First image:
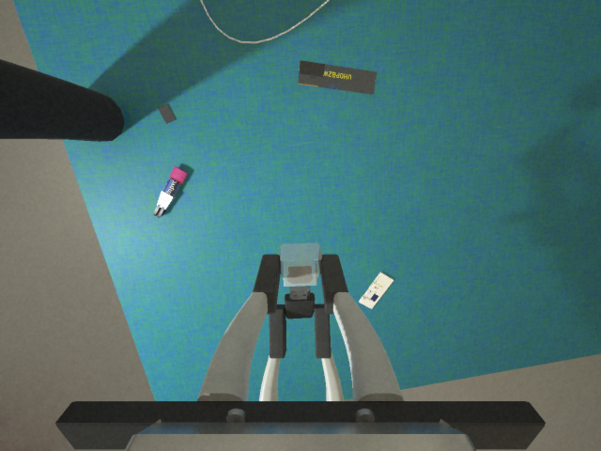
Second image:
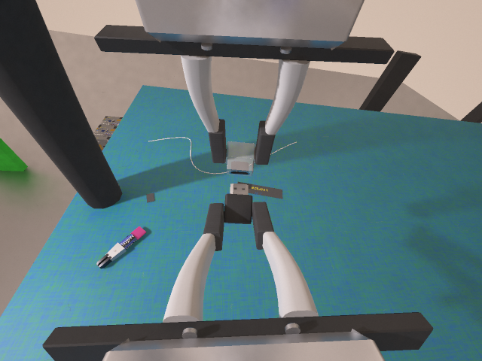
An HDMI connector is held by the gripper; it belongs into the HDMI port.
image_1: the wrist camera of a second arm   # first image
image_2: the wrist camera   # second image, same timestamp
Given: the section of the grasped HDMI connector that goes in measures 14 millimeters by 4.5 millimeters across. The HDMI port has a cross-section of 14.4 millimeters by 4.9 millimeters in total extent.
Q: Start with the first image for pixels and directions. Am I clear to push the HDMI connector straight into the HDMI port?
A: Yes. It's lined up and straight, so slide it straight in.
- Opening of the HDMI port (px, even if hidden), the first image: (299, 278)
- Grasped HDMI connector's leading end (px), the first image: (299, 288)
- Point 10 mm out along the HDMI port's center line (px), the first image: (299, 288)
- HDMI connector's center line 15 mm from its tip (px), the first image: (299, 302)
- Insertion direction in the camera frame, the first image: [0.01, -0.79, -0.61]
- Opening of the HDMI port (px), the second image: (239, 172)
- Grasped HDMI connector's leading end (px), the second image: (239, 184)
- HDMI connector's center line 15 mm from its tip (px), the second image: (238, 203)
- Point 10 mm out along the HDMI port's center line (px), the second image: (239, 184)
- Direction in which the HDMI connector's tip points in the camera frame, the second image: [0.04, -0.94, 0.35]
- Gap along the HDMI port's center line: 10.0 mm
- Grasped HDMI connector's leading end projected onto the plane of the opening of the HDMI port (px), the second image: (239, 172)
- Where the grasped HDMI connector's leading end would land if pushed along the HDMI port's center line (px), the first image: (300, 278)
